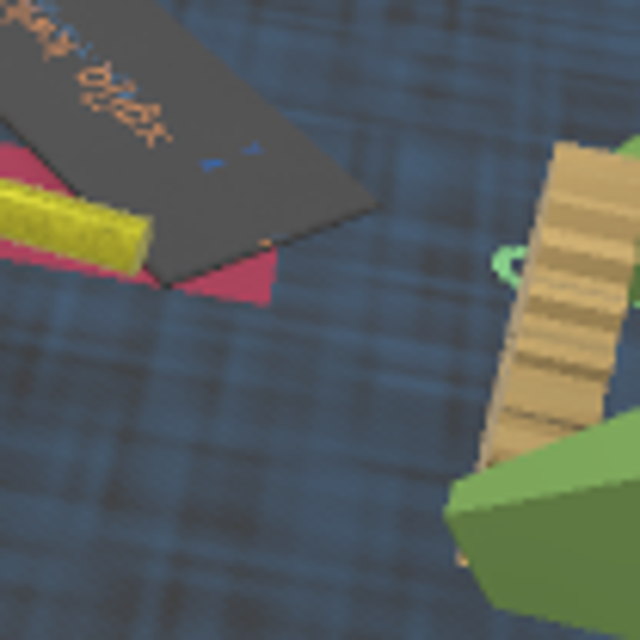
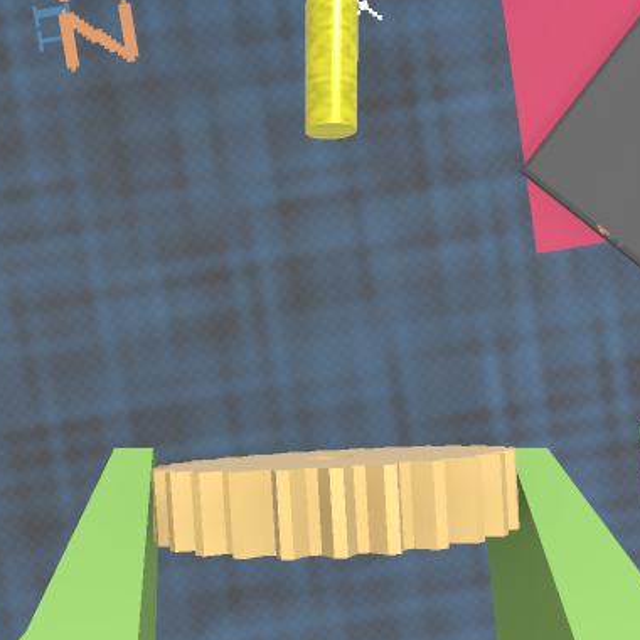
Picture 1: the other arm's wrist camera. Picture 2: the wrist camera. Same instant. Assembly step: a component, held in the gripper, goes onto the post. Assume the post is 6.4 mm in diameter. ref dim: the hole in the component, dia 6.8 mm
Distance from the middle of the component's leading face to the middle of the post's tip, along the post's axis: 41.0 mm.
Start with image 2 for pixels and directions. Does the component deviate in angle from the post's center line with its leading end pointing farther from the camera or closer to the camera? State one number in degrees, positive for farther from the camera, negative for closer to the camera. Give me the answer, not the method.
+1

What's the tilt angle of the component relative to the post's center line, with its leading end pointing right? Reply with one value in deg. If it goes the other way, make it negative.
-4

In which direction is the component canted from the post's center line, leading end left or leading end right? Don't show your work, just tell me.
left
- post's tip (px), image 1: [142, 248]
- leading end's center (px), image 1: [507, 354]
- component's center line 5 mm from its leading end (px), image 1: [554, 365]
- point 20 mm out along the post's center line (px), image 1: [317, 299]
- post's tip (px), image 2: [330, 131]
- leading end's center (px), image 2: [327, 457]
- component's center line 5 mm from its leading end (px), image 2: [329, 496]
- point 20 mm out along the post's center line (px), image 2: [329, 292]
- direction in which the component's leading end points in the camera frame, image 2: [-0.06, -1.00, -0.04]
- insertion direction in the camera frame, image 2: [0.00, -1.00, -0.06]
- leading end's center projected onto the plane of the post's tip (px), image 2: [330, 131]
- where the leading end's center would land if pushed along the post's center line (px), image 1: [142, 249]

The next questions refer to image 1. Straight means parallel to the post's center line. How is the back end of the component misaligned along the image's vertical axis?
Tilted up

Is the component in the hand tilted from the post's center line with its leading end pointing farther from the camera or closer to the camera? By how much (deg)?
closer, 2°
